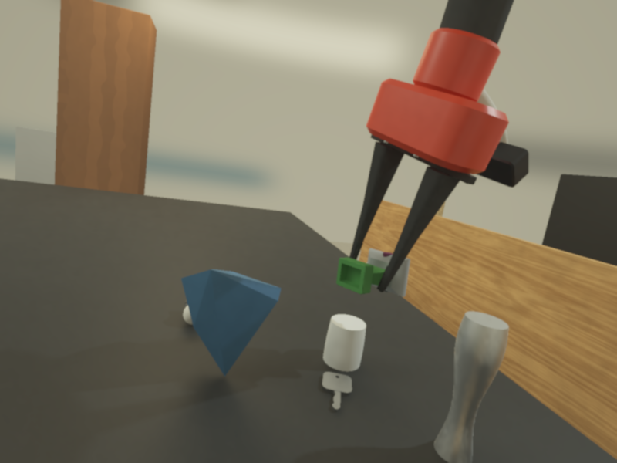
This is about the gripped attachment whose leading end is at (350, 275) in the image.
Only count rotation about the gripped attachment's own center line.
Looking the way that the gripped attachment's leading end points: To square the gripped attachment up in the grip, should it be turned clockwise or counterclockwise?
counterclockwise
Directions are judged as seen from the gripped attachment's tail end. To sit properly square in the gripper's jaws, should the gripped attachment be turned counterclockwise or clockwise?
counterclockwise
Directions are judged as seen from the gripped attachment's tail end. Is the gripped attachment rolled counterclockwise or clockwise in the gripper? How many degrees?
20 deg clockwise
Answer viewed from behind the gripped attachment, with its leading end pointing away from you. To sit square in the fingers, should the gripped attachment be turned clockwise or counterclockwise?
counterclockwise
